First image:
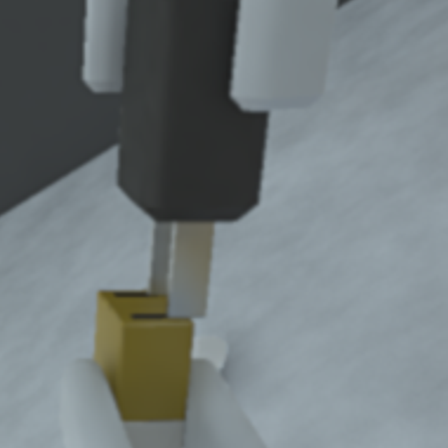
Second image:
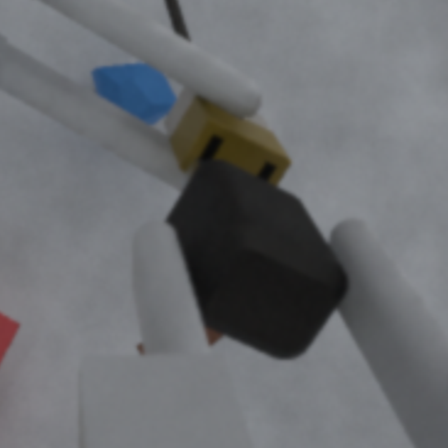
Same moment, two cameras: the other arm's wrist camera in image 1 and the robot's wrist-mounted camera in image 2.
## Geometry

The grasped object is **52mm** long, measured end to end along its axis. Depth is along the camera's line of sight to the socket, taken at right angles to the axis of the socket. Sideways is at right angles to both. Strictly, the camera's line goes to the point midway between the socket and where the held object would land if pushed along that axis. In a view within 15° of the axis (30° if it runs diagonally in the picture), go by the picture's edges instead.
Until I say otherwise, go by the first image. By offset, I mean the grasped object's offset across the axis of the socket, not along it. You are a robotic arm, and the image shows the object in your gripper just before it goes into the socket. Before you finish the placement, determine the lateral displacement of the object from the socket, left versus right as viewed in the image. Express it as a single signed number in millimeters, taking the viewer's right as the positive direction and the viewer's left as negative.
+5.2 mm
